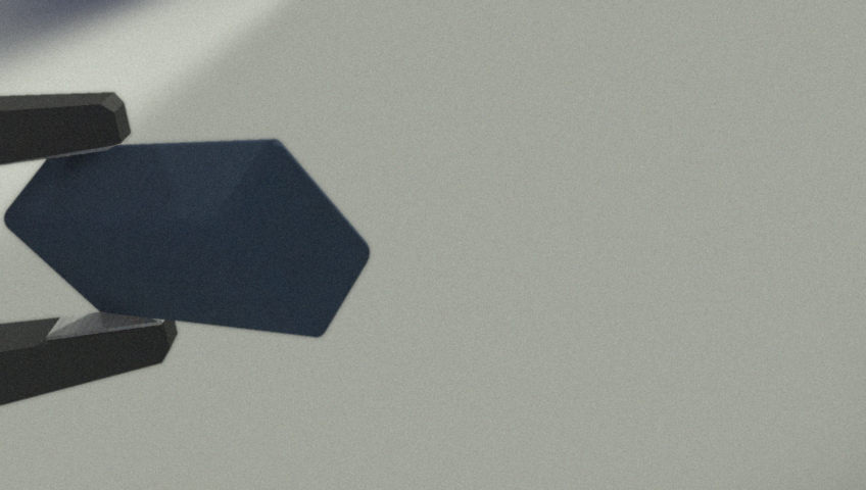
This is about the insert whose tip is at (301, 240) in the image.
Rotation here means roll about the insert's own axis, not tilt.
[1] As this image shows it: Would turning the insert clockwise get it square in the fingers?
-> yes

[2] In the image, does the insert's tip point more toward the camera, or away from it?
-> toward
